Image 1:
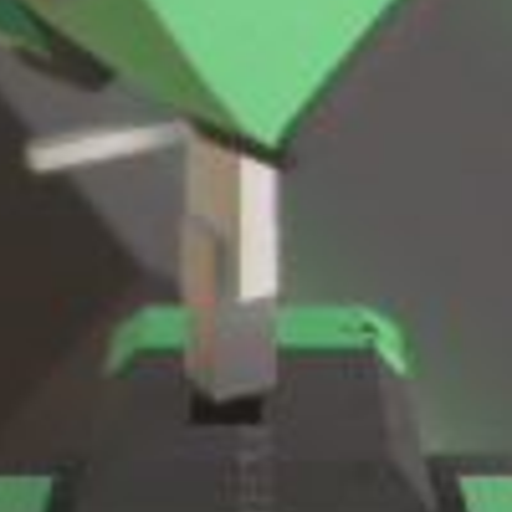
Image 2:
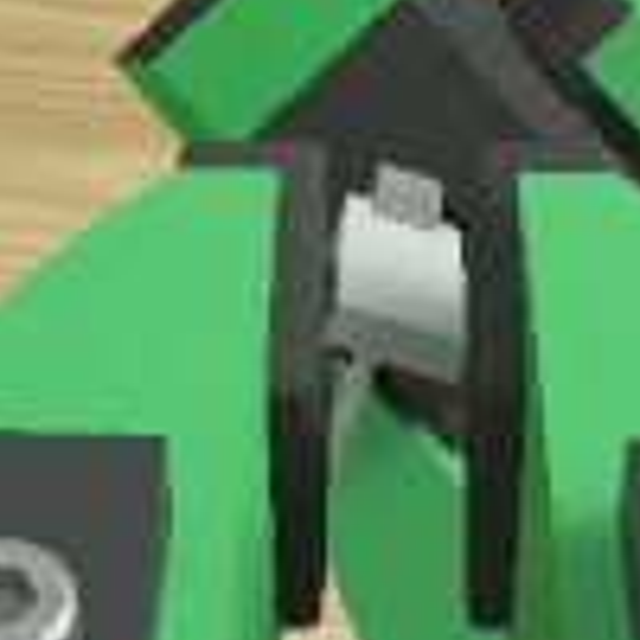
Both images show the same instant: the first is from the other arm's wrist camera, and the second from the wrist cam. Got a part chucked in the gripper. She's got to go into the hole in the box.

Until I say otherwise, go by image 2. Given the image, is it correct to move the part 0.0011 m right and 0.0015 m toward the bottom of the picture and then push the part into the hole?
Not yet. Swing the part's tail end 8 degrees left and 8 degrees toward the top of the picture, pivoting on its tip. Twist it 27 degrees clockwise, as seen from its tail end. Then make that move, and guide it straight in.
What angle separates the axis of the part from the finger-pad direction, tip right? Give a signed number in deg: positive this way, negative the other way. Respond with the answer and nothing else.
0
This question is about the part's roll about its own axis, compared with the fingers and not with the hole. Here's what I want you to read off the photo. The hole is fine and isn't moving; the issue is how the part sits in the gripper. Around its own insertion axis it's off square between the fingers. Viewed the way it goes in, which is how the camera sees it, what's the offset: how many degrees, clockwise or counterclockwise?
19 degrees clockwise
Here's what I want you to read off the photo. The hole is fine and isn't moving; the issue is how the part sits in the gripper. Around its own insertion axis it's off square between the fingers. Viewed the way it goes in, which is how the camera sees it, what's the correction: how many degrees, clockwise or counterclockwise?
19 degrees counterclockwise
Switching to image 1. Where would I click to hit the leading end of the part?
x=229, y=378
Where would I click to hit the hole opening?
x=225, y=409
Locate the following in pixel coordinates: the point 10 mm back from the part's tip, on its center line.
x=229, y=218
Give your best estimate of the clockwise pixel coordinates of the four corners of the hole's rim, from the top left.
x=189, y=396, x=262, y=396, x=262, y=423, x=186, y=423
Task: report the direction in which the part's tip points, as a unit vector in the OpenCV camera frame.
[0.00, 0.88, 0.47]
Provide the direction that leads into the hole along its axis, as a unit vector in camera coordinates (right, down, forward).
[0.00, 0.96, 0.29]
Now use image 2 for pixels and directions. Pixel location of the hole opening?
x=420, y=226
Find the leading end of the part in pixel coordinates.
x=398, y=201
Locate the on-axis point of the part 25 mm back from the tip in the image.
x=396, y=316
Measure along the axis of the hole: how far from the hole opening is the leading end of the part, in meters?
0.0011 m
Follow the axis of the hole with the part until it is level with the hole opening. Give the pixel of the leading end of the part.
x=401, y=200
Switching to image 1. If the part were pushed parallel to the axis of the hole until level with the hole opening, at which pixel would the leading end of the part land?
x=230, y=397
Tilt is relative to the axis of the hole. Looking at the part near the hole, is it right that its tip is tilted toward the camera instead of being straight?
No
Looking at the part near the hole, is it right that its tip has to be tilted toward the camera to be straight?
Yes
